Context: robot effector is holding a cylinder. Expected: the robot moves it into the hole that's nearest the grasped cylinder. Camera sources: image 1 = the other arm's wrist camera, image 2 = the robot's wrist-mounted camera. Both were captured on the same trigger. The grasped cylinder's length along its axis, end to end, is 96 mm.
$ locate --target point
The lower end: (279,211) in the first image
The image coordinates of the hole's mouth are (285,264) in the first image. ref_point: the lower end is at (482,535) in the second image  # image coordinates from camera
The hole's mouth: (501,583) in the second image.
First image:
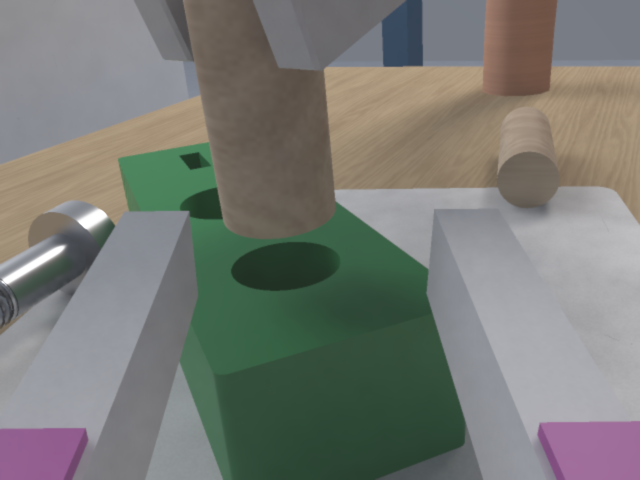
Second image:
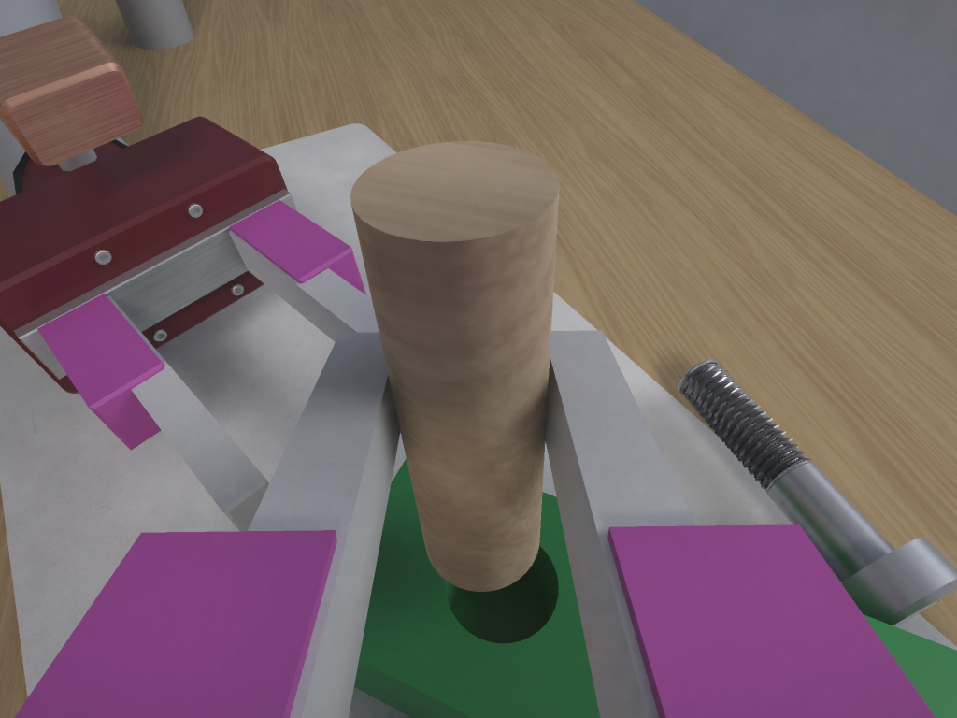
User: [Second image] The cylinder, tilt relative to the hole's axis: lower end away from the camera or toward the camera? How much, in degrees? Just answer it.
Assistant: toward, 4°
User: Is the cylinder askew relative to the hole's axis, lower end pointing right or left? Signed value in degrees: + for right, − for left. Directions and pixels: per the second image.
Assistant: +3
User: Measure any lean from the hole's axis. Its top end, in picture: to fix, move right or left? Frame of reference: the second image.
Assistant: right
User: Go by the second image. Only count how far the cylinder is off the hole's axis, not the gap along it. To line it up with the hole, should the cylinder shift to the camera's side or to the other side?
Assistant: the camera's side
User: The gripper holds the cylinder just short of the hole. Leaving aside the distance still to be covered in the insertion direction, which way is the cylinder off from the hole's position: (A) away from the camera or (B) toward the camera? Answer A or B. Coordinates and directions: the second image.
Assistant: A
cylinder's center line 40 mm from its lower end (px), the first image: (258,54)
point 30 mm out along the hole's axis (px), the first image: (274,161)
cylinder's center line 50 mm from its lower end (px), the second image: (471,404)
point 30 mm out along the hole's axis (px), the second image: (506,533)
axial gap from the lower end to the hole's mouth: 19 mm
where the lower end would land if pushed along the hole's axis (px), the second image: (481,565)
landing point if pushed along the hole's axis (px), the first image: (286,276)
